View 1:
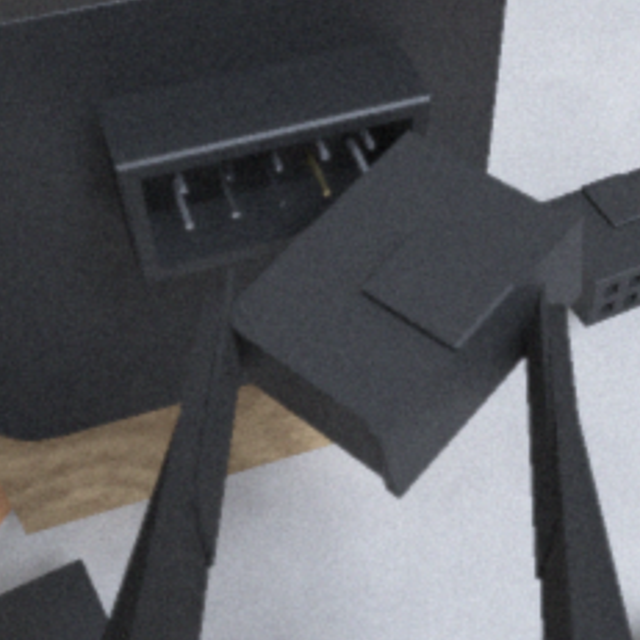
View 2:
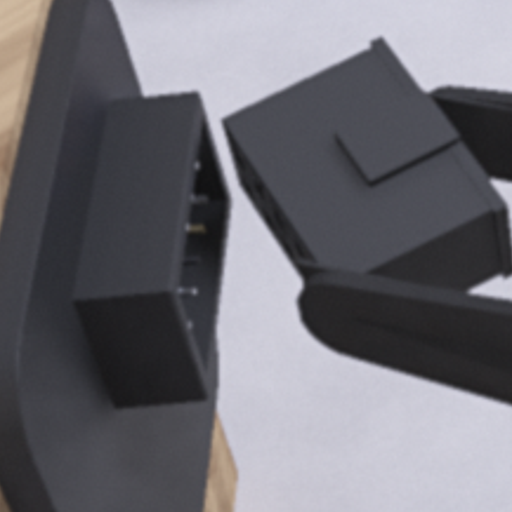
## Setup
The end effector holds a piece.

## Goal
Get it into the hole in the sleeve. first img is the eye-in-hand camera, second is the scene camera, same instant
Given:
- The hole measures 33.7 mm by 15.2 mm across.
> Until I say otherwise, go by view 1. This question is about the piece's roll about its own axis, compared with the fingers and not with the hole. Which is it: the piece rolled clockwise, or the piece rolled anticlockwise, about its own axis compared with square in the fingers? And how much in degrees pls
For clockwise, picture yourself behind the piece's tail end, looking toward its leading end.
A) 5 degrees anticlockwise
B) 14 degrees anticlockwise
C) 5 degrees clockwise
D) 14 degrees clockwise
B
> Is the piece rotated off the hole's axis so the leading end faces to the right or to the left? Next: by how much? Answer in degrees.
28 degrees left
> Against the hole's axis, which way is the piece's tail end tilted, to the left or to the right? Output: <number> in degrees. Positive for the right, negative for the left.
+28
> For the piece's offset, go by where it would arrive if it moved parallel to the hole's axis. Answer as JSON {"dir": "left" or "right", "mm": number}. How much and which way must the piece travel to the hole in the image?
{"dir": "left", "mm": 1.6}
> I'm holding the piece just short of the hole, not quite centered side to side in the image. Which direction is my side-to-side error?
Rightward.
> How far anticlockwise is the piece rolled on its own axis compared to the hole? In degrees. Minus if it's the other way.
+11
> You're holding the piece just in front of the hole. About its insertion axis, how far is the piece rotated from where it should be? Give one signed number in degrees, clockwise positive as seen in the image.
-11°
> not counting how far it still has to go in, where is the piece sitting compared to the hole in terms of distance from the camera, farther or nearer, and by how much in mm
farther, 2.5 mm
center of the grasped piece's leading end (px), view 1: (326, 256)
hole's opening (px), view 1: (284, 194)
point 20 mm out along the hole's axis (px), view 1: (335, 309)
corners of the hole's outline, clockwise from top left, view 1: (139, 179), (413, 116), (409, 207), (159, 269)
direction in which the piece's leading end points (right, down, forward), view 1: [-0.75, -0.50, 0.42]
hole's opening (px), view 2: (204, 242)
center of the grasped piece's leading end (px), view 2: (283, 235)
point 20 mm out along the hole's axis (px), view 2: (355, 227)
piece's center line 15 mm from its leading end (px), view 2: (383, 185)
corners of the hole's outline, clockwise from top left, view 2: (203, 115), (228, 199), (206, 375), (177, 290)
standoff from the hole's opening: 9.9 mm
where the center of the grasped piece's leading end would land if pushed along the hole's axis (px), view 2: (209, 242)
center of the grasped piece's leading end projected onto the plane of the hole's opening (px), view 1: (301, 202)
